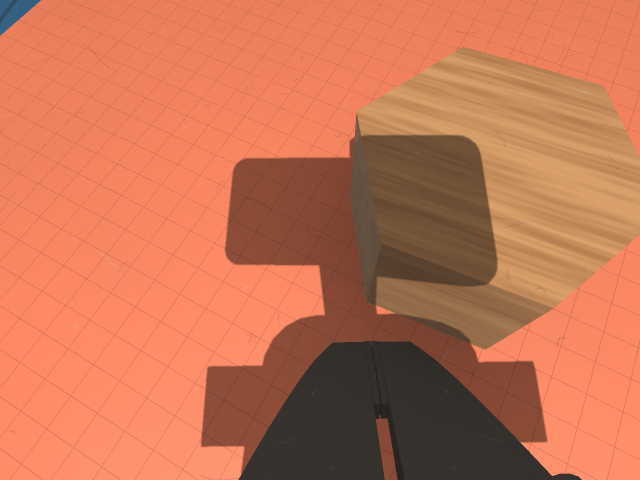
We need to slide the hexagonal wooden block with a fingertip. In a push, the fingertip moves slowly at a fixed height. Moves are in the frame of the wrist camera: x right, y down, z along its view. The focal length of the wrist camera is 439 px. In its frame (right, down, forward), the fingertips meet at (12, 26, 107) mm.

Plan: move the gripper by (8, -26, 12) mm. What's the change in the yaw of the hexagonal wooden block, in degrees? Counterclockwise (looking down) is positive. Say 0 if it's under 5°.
-9

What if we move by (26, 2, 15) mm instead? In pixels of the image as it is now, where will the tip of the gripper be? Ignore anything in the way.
(457, 342)
